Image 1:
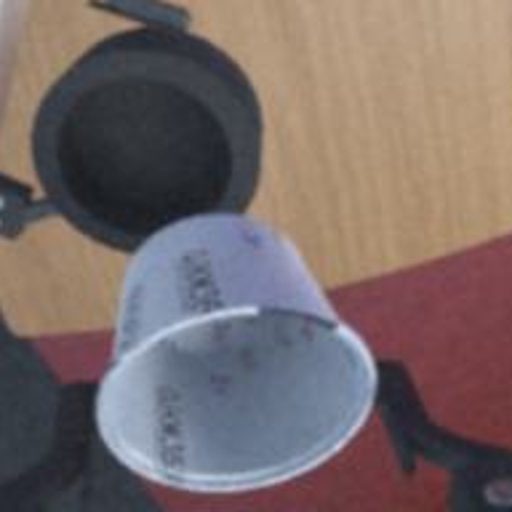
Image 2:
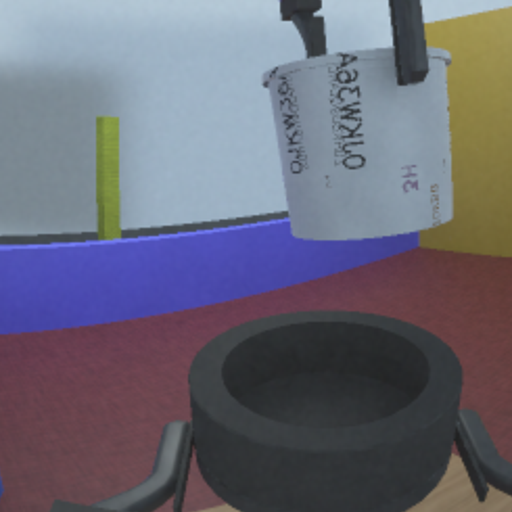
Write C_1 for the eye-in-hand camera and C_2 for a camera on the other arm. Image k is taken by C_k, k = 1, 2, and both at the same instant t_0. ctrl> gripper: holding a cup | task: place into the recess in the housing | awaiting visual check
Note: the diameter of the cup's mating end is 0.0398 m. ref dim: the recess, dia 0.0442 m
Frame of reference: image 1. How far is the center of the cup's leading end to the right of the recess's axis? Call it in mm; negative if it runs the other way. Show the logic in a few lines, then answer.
Leading end at [214, 289], recess at [142, 161]
Gap along the axis ≈ 24.9 mm
Pushed straight in, it lands at [223, 233]
Its miss has a component of 98.8 px right
Scale that way ≈ 4.04 px/mm
Offset = 98.8 / 4.04 = 24.5 mm
Answer: 24.5
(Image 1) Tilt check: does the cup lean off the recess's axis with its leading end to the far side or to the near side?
far side
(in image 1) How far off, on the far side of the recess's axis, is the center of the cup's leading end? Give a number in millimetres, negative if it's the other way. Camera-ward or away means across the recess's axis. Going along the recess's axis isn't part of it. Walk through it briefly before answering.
Image 1: leading end at [214, 289], recess at [142, 161]
Image 2: leading end at [372, 225], recess at [325, 366]
Let g be the gap along the axis, d the offset away from image 1's camera, and s the offset to the right in image 1
s ≈ 24.5 mm
In image 1 it looks 20.8 mm out along the axis: 0.47 g + 0.87 d - 0.13 s = 20.8
In image 2 it looks 35.1 mm out along the axis: 0.84 g + 0.07 d + 0.54 s = 35.1
Solving: g = 24.9 mm, d = 14.1 mm
Answer: 14.1
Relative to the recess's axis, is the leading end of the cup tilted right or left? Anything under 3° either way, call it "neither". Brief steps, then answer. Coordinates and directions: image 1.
Leading end at [214, 289]
30 mm back along its center line: [232, 376]
If it were straight, that would be at [198, 378]
The difference has a component of 31.6 px right
At about 5.44 px/mm, that's 31.6 / 5.44 = 5.8 mm
Its tail end leans asin(5.8 / 30) = 11° that way, so its leading end points left
Answer: left
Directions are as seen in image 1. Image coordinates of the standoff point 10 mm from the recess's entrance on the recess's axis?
[133, 178]
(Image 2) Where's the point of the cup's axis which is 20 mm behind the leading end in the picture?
[364, 146]
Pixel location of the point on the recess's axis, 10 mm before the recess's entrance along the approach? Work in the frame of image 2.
[326, 328]
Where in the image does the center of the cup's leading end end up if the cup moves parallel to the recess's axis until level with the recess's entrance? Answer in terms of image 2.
[369, 313]
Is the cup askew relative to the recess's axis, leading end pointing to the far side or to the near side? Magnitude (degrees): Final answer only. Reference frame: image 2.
10° to the near side
